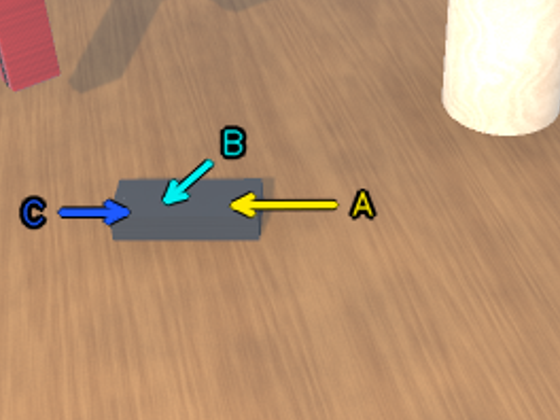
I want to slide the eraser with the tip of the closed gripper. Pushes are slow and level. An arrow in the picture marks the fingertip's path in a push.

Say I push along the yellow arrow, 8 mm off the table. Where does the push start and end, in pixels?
From (334, 204) to (234, 205)

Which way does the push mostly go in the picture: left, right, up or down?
left

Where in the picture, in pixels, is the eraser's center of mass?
(188, 209)

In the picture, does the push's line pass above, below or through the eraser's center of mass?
Through it

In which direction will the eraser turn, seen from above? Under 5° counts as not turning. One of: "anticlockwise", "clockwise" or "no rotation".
no rotation
